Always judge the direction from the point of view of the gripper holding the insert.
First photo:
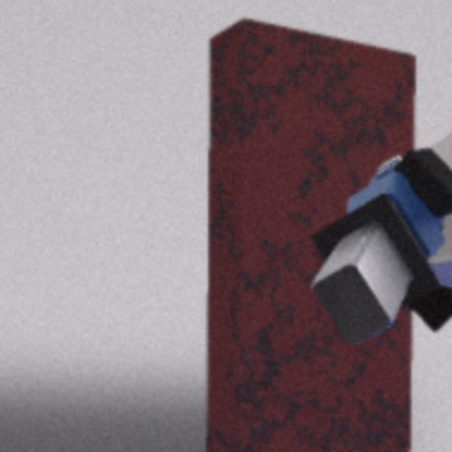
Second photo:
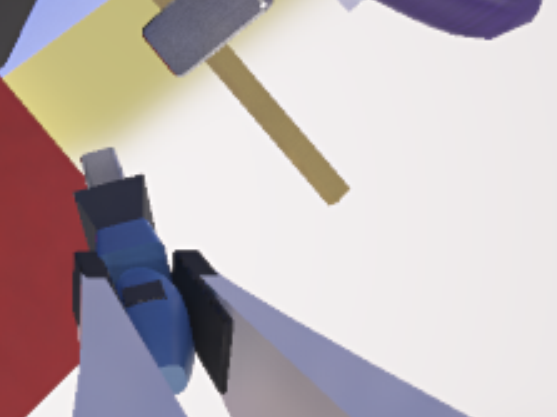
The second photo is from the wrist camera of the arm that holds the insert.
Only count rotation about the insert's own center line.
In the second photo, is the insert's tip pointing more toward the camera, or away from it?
Away

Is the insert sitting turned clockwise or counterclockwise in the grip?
Counterclockwise

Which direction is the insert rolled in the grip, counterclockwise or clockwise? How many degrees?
Counterclockwise, 17°

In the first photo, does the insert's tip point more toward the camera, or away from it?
Toward
